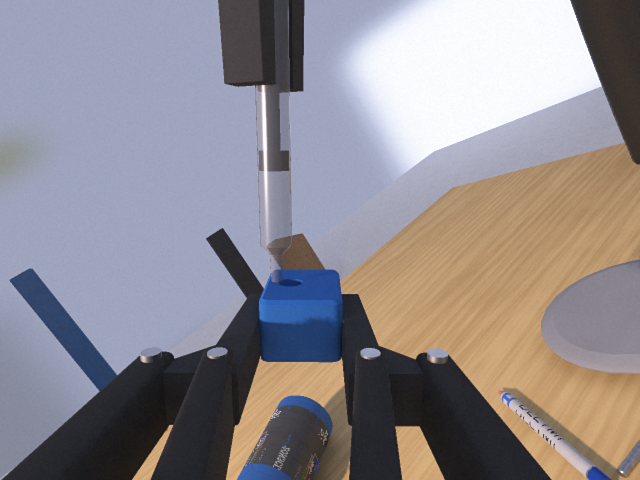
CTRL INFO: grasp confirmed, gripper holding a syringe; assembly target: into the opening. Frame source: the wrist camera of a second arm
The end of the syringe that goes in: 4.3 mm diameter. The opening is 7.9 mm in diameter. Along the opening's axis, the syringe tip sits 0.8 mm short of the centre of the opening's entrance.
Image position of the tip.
(276, 280)
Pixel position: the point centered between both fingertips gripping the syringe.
(266, 87)
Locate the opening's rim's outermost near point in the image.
(290, 286)
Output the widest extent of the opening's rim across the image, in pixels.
24
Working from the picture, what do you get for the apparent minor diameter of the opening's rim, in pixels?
8
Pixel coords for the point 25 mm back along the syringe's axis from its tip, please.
(275, 203)
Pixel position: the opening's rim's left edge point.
(278, 282)
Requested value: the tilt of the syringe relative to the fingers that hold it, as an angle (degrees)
0
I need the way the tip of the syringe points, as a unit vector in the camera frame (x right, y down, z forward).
[0.00, 0.98, 0.22]
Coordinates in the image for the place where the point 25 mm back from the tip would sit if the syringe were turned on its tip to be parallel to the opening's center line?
(275, 203)
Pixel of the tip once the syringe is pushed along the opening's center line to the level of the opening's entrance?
(277, 283)
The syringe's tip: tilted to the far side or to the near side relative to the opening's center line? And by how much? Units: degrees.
0 deg
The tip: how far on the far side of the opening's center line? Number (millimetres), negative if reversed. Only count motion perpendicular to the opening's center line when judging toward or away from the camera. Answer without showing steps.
-0.4
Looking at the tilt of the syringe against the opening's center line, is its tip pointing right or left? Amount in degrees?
0 deg
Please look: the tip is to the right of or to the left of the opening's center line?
left
